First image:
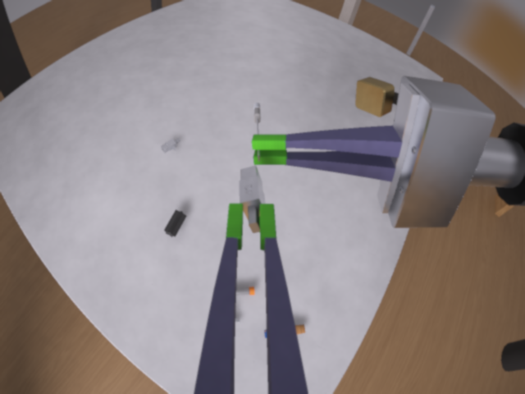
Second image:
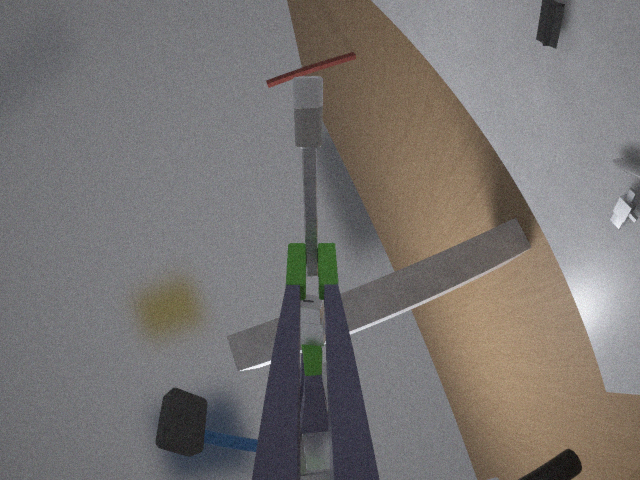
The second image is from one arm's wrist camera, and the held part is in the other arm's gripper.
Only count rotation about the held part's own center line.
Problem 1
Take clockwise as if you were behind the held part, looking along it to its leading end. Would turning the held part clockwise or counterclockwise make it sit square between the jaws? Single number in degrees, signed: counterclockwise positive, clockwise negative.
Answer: -17.4
